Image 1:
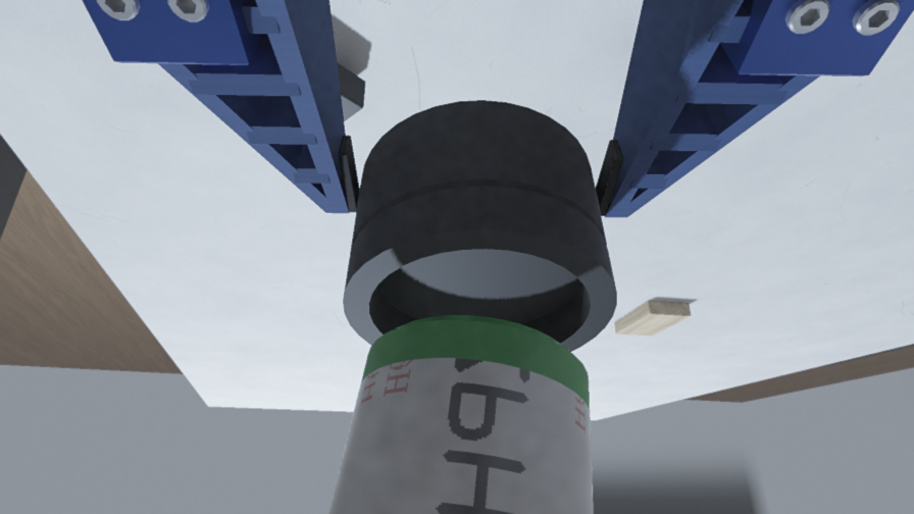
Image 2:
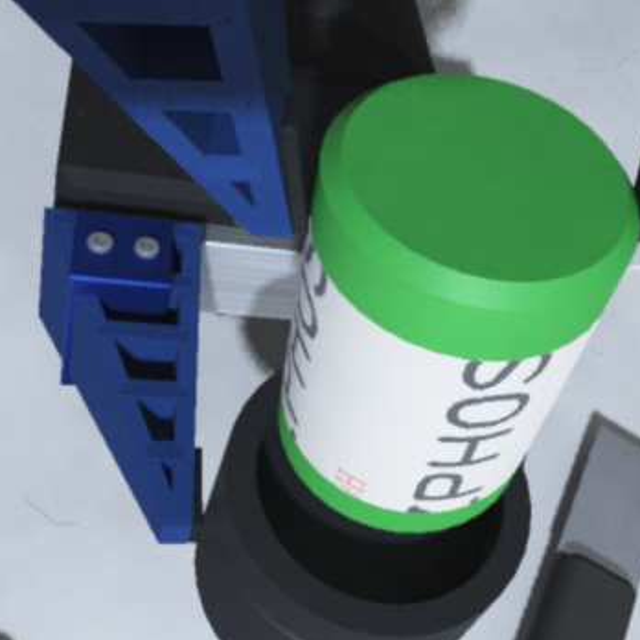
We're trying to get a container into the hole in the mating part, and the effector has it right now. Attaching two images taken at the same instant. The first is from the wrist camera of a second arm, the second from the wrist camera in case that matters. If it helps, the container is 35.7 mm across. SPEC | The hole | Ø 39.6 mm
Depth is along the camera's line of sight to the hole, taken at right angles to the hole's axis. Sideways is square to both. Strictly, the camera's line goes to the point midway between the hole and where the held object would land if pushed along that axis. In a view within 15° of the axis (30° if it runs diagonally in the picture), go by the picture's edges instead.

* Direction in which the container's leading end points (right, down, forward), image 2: [-0.22, 0.64, 0.74]
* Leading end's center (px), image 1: [477, 365]
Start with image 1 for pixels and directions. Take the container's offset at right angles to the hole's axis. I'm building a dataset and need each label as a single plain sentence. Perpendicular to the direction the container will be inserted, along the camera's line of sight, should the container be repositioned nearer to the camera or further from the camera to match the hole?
It should be repositioned further from the camera.
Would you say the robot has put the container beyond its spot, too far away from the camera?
No
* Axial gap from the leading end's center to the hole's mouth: 11.0 mm
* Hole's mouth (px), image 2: [384, 478]
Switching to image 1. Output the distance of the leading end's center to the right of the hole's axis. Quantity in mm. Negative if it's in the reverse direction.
-0.5
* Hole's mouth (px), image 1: [479, 315]
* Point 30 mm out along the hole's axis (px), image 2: [450, 366]
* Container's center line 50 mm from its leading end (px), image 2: [485, 179]
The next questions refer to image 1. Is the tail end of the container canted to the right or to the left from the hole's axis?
Left
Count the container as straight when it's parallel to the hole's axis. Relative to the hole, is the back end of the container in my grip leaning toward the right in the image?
No
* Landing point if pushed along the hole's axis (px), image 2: [378, 462]
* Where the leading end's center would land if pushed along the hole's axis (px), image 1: [476, 307]
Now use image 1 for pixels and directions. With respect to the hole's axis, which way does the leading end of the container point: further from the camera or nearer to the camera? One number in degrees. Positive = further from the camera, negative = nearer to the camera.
1
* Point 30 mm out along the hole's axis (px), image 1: [483, 492]
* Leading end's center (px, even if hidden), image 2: [399, 425]
